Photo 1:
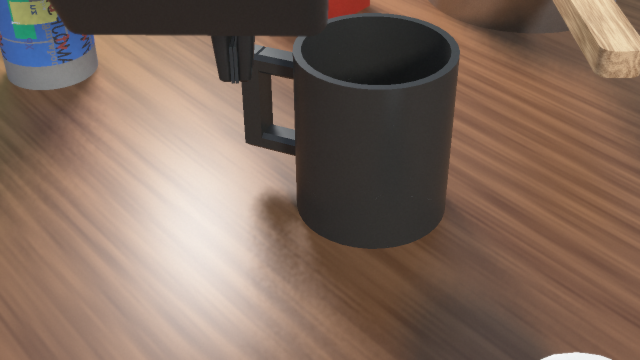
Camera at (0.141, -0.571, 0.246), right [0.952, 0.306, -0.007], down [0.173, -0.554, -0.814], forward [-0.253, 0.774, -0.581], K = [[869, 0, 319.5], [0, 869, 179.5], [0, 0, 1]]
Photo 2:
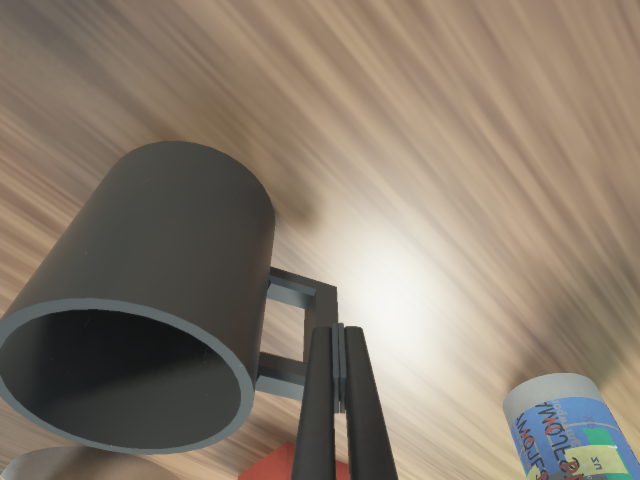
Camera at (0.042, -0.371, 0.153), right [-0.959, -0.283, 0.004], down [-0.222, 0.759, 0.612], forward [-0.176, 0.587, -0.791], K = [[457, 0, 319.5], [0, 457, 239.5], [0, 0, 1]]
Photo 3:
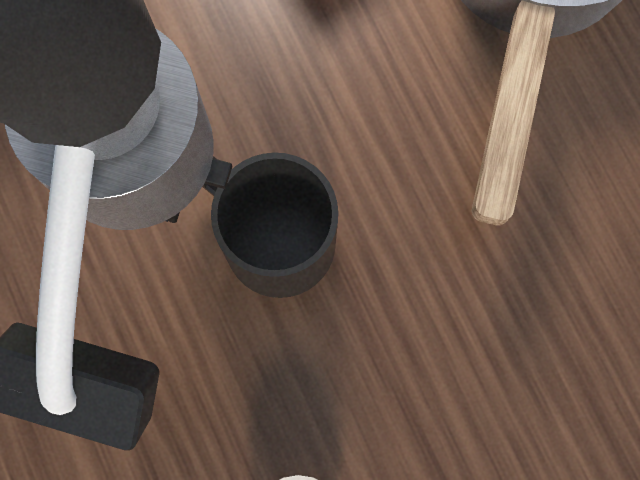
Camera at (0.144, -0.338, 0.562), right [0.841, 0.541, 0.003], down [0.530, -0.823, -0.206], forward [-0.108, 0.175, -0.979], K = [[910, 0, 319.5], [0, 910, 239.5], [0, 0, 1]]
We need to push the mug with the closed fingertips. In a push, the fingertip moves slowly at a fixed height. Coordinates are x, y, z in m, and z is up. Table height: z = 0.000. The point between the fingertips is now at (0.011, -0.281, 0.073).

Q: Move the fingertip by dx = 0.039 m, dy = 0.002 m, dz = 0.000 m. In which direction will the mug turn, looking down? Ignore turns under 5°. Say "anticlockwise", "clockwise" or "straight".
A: anticlockwise

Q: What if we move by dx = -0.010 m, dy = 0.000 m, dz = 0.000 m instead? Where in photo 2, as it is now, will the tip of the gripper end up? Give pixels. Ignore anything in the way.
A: (371, 348)

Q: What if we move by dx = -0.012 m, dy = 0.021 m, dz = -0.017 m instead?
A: (351, 348)

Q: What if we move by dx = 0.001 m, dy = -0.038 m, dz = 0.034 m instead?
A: (410, 359)

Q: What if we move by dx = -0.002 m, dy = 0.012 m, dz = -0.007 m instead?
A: (329, 349)

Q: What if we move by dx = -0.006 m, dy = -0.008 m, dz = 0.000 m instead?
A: (370, 325)
